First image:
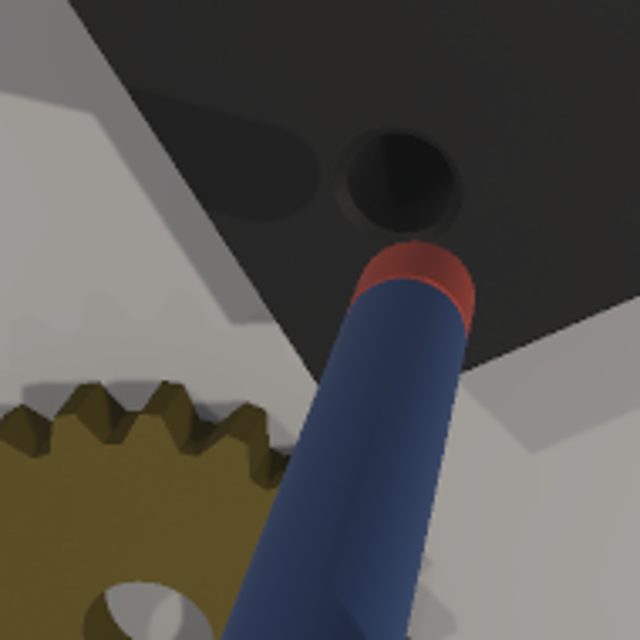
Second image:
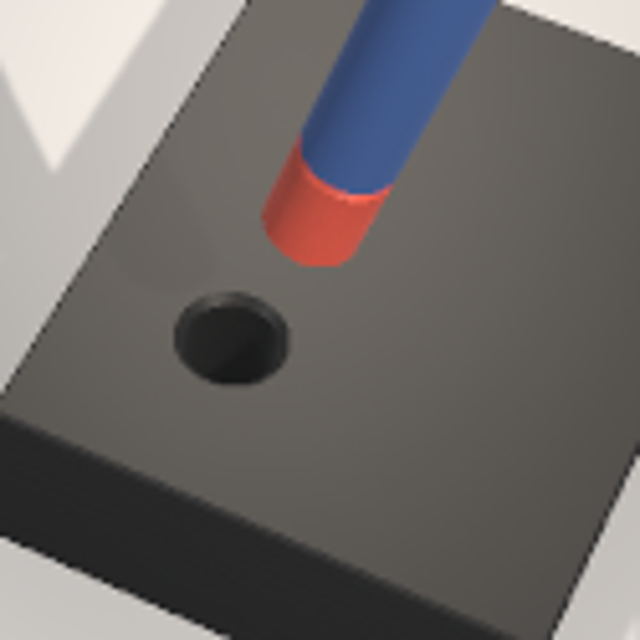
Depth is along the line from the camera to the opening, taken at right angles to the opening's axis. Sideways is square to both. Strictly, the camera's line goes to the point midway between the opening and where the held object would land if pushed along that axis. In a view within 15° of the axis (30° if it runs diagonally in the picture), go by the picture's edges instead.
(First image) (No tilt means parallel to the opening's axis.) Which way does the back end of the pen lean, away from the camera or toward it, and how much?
Toward the camera, 11 degrees.

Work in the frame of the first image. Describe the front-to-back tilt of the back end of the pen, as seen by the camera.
Leaning toward the camera

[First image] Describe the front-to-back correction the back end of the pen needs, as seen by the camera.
Leaning away from the camera

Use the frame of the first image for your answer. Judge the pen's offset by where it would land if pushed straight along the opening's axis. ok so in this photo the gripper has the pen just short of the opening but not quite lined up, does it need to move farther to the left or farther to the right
farther to the left

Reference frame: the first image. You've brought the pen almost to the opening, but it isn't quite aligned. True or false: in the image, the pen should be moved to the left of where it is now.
True

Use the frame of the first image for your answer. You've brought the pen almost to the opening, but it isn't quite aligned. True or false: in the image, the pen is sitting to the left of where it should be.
False

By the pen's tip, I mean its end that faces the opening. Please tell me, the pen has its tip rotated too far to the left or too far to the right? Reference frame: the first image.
Too far to the left.

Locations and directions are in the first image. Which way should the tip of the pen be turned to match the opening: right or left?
Right

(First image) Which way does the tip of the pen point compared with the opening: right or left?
Left

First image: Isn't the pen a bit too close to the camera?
Yes

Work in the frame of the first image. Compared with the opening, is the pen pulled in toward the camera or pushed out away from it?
Pulled in

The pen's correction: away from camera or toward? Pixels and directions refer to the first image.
Away from the camera.
